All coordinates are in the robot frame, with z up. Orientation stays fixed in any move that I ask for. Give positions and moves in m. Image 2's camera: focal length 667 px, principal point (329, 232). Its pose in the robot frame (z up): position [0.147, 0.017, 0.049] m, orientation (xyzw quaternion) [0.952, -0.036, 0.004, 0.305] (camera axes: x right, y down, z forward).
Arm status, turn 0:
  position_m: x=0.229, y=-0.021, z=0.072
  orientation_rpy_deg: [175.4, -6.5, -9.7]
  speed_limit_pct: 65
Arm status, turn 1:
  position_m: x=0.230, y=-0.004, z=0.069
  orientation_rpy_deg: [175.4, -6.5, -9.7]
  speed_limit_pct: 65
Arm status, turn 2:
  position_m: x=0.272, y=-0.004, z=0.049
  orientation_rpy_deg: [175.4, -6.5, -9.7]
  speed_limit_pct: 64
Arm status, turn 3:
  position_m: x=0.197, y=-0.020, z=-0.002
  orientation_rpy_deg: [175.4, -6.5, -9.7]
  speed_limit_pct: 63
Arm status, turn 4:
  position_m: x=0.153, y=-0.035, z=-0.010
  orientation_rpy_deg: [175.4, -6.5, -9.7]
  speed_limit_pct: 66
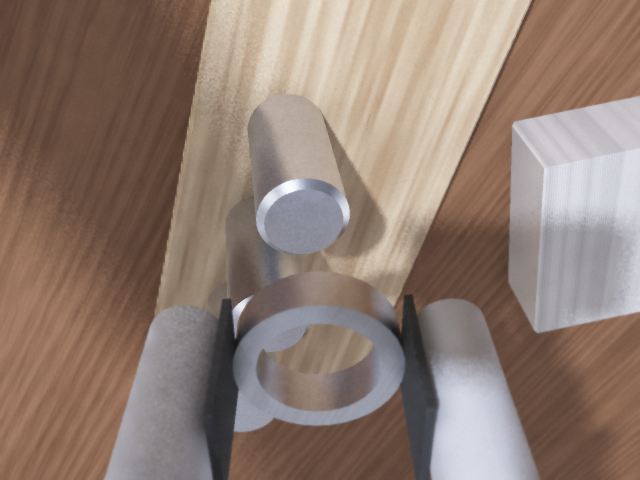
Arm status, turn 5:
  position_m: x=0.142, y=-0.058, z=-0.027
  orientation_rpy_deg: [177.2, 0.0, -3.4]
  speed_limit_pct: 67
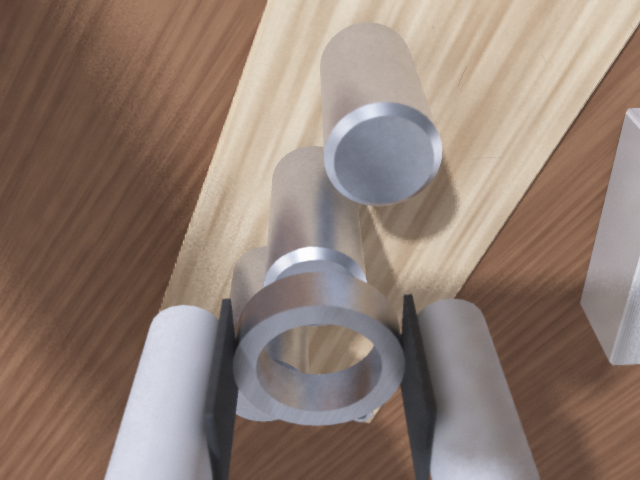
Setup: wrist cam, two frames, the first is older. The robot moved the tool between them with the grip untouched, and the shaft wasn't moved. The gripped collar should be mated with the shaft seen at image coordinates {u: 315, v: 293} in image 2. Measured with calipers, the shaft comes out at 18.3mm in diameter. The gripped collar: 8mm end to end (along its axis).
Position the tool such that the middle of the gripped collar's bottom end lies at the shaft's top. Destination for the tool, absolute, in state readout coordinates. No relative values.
x=0.142, y=-0.058, z=-0.037
